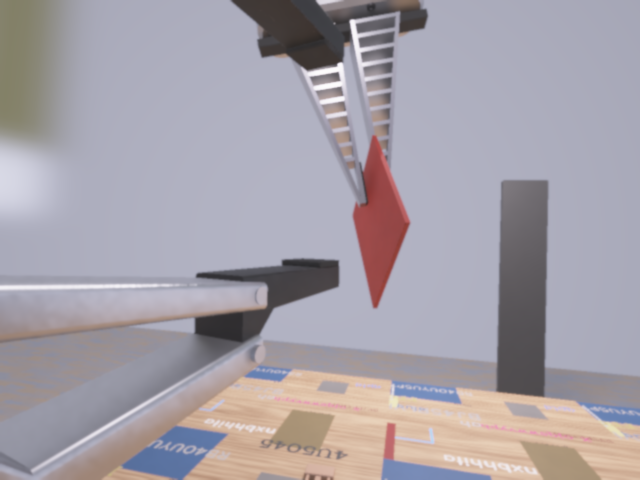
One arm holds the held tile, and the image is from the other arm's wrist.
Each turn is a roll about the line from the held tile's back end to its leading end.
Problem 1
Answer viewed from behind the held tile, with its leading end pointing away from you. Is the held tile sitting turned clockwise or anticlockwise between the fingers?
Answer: Anticlockwise

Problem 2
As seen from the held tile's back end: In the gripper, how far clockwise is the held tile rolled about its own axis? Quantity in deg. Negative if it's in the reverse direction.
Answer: -16

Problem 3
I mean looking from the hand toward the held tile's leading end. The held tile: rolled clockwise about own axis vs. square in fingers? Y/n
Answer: No

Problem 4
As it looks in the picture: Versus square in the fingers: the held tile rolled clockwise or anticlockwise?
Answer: Clockwise
